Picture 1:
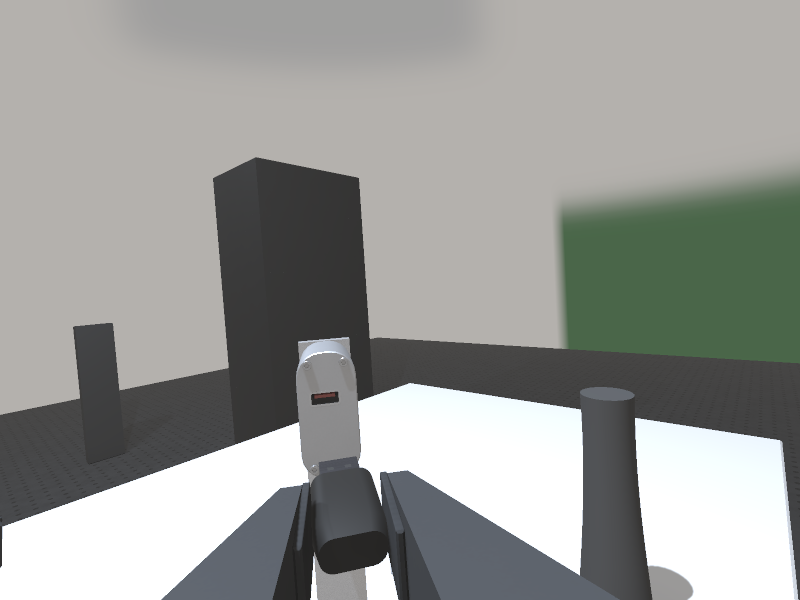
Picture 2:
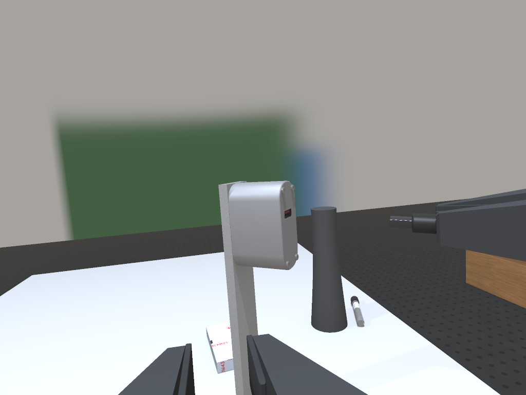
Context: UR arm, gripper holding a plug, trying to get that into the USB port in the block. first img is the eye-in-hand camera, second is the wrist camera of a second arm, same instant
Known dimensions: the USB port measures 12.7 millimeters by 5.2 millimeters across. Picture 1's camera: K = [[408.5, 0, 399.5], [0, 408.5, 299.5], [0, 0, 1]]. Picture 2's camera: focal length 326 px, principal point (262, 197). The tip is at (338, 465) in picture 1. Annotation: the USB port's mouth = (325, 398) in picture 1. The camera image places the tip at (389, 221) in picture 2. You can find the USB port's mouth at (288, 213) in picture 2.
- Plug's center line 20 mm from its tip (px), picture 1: (344, 500)
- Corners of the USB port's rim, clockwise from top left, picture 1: (310, 394), (338, 391), (339, 402), (311, 405)
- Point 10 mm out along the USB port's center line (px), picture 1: (325, 404)
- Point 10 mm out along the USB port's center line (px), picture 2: (302, 213)
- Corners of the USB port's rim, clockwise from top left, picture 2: (284, 211), (291, 208), (291, 215), (284, 219)
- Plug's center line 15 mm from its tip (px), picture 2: (417, 222)
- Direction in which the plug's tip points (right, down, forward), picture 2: [-0.92, -0.03, 0.40]
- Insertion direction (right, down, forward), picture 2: [-0.90, 0.01, 0.44]
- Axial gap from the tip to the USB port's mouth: 63.7 mm
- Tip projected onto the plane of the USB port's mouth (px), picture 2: (290, 219)
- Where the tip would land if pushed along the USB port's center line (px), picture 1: (332, 407)
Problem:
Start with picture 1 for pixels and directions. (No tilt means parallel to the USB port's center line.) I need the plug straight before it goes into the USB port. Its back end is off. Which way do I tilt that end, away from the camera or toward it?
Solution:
Toward the camera.
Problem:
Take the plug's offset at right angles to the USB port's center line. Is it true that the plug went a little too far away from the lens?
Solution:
Yes
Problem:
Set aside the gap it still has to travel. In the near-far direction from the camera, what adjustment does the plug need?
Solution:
Move it nearer the camera.
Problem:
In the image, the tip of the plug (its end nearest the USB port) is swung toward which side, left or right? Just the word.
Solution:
left
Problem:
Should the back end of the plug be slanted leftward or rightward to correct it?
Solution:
It should be slanted leftward.
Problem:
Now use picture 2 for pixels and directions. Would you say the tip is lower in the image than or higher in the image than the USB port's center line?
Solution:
Lower
